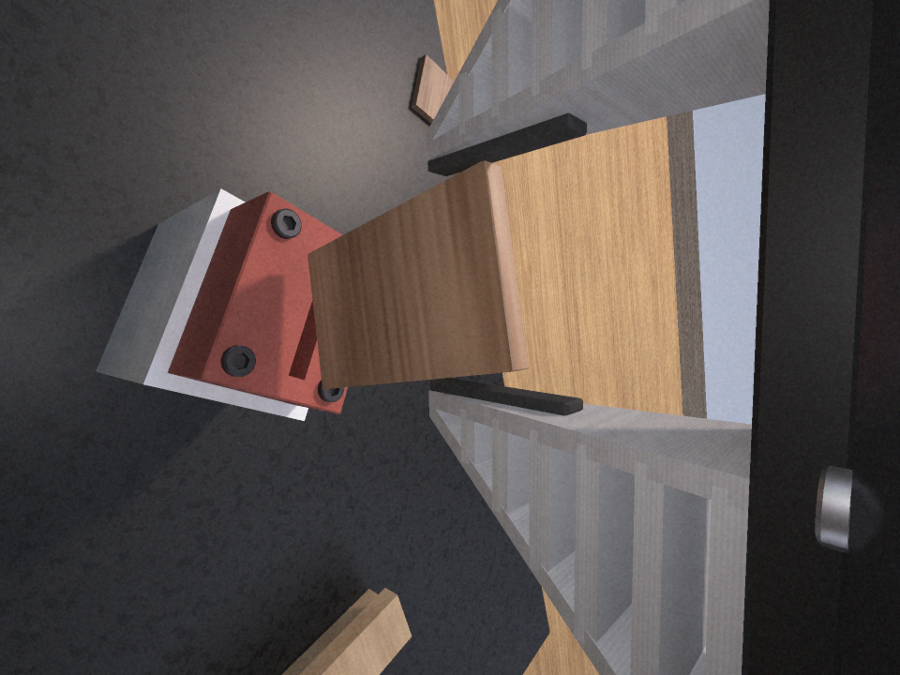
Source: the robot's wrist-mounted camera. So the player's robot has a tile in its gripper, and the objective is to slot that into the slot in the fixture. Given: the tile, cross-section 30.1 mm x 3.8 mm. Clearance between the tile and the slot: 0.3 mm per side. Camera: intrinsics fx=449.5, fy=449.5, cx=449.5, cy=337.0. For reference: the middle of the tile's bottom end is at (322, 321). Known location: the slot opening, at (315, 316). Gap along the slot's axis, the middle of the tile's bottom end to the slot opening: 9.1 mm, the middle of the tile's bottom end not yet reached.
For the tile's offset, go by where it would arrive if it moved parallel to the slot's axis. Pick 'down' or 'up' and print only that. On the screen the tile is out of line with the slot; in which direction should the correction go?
up

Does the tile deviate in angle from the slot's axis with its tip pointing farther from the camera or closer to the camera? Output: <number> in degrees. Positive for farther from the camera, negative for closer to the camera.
1.7

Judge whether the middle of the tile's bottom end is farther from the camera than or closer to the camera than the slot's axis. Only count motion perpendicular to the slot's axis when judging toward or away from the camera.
Closer

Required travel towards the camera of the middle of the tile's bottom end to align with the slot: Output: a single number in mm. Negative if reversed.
-3.9

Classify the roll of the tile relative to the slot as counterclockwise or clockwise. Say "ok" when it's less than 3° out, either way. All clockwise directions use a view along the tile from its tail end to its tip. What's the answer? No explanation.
Counterclockwise

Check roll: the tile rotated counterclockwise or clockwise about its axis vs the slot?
Counterclockwise

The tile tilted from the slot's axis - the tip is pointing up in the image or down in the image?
Down

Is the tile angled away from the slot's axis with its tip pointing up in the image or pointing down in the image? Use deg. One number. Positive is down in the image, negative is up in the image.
7.7

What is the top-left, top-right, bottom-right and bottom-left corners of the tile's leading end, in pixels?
(307, 254), (322, 255), (337, 387), (322, 389)

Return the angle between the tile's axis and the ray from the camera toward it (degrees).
30.8

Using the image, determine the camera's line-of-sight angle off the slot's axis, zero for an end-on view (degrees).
30.9

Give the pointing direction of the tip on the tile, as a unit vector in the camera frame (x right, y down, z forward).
[-0.70, 0.13, 0.70]

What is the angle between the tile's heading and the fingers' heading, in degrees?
10.0

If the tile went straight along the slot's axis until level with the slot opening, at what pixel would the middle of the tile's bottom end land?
(301, 322)
